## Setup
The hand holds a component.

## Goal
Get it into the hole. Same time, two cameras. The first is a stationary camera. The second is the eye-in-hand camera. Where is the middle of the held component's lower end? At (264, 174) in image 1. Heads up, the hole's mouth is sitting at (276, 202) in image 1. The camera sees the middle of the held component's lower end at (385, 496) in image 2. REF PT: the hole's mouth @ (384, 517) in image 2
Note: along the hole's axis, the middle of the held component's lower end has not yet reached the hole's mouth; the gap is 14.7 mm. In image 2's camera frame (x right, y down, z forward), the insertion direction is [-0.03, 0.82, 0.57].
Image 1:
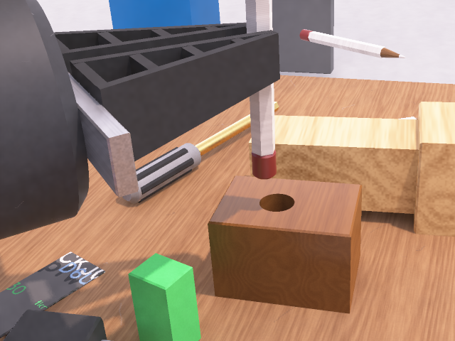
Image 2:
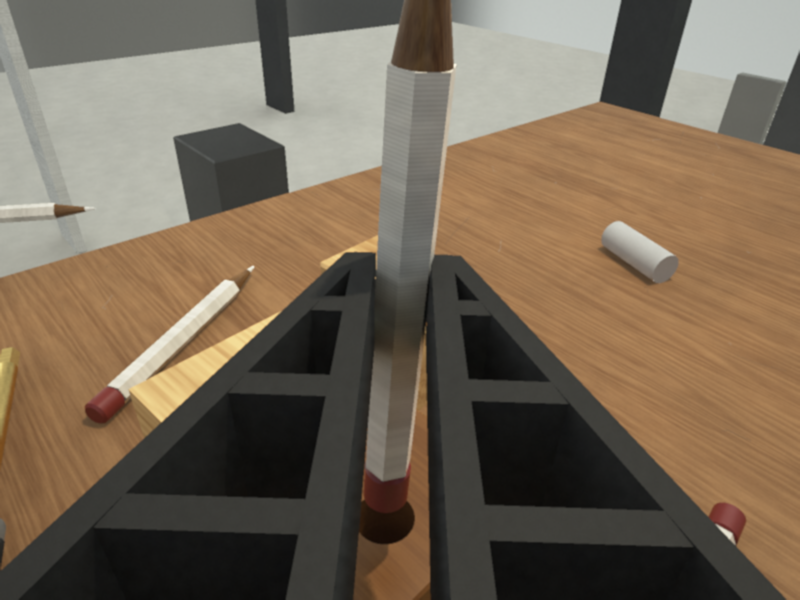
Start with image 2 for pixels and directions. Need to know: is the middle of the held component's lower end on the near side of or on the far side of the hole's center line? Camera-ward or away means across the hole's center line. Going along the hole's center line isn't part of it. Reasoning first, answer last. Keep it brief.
Image 2: leading end at (385, 496), hole at (384, 517)
Image 1: leading end at (264, 174), hole at (276, 202)
Let g be the gap along the axis, d the offset away from image 2's camera, and s the offset to the right in image 2
s ≈ 0.0 mm
In image 2 it looks 4.2 mm out along the axis: 0.58 g + 0.82 d = 4.2
In image 1 it looks 11.2 mm out along the axis: 0.86 g + 0.27 d - 0.44 s = 11.2
Solving: g = 14.7 mm, d = -5.3 mm
Answer: near side
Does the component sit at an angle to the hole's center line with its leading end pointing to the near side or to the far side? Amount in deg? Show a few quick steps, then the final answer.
If it were straight, the component would be seen about 37° from end-on
It's seen about 37° from end-on
Its back end leans 37 - 37 = 0°
Answer: 0 degrees
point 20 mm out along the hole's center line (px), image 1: (275, 159)
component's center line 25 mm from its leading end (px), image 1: (262, 117)
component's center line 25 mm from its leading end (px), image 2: (392, 415)
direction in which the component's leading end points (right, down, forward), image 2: [-0.07, 0.81, 0.58]
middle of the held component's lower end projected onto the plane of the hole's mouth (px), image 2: (384, 536)
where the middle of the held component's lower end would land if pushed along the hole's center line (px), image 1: (266, 206)
